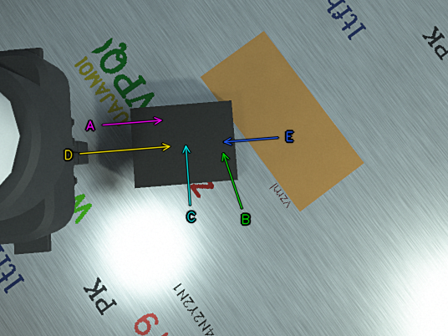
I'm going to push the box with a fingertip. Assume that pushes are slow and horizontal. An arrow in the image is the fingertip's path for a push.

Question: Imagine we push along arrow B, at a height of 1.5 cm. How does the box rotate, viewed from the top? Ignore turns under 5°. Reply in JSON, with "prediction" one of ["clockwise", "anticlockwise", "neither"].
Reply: {"prediction": "anticlockwise"}
